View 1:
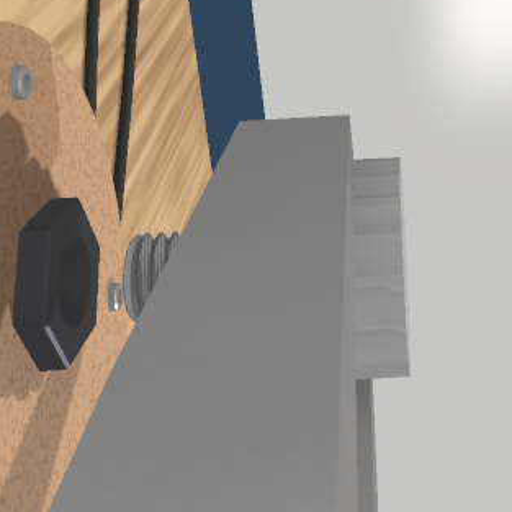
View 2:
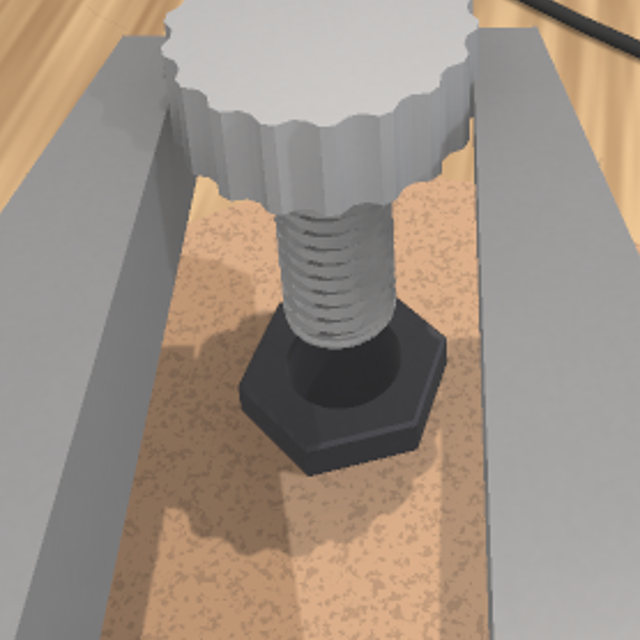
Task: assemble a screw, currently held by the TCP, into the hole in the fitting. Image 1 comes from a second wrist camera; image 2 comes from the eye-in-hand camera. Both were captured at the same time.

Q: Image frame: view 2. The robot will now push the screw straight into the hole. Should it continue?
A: Yes. It's lined up and straight, so push it straight in.
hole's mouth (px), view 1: (75, 280)
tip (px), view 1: (135, 278)
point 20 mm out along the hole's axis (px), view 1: (223, 272)
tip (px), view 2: (340, 305)
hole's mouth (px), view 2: (344, 358)
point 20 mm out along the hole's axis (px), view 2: (333, 219)
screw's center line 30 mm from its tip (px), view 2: (325, 77)
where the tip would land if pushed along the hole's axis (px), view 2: (344, 359)
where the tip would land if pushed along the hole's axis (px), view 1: (75, 281)
